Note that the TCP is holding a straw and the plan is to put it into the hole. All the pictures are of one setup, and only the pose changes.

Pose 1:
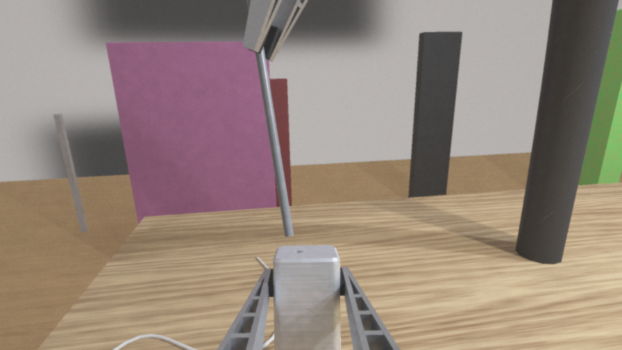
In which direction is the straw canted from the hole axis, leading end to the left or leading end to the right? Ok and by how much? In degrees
8.1° right

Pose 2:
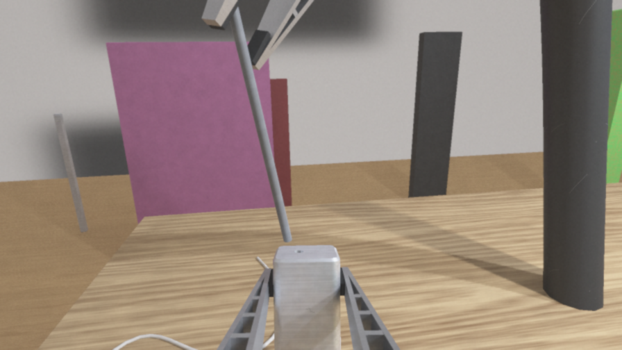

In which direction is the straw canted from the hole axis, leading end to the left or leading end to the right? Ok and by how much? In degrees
10.2° right

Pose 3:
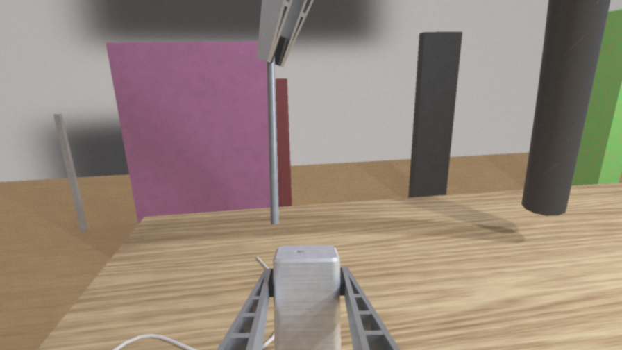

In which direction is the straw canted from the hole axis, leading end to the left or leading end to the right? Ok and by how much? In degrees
0.7° right

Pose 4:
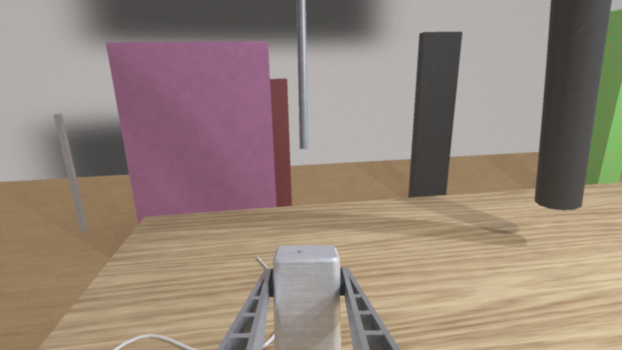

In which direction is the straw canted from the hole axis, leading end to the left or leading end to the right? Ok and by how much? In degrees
0.5° right

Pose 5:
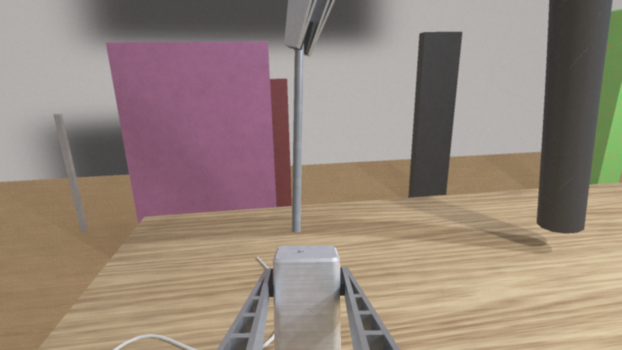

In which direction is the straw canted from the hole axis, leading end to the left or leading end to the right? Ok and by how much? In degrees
1.8° left

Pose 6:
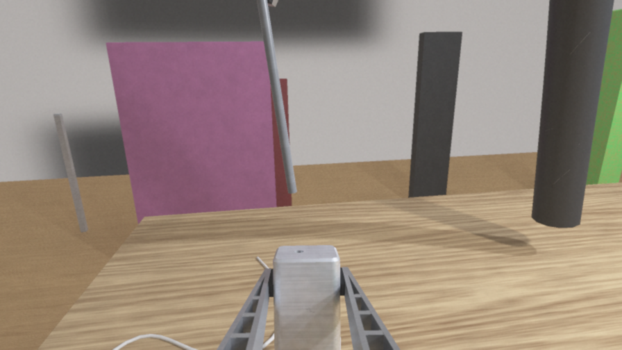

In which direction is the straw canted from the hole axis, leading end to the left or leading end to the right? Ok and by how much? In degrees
7.8° right

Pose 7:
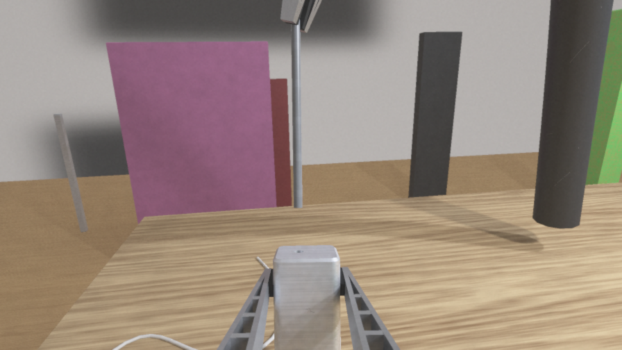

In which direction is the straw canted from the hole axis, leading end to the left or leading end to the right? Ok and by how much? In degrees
0.0°
